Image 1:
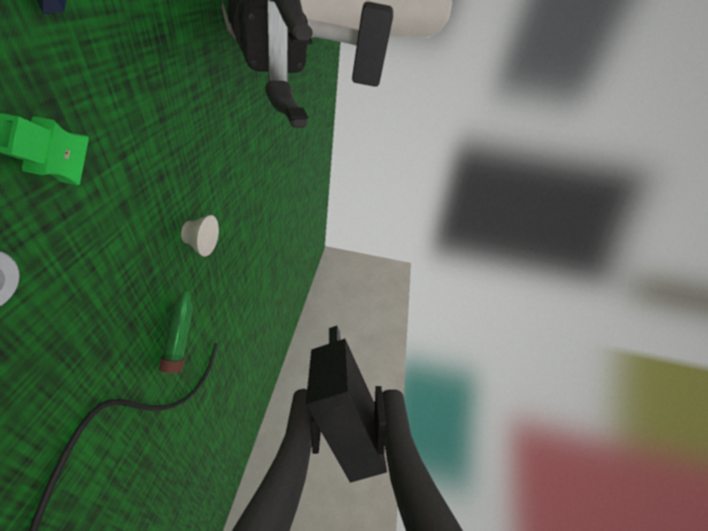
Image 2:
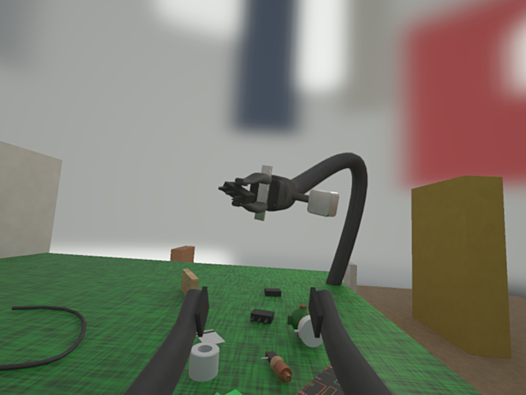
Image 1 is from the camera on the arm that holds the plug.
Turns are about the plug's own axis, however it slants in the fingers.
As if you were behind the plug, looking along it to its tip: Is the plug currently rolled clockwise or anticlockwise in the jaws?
anticlockwise

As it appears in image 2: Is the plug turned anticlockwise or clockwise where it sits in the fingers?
clockwise

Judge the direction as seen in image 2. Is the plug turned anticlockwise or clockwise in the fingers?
clockwise
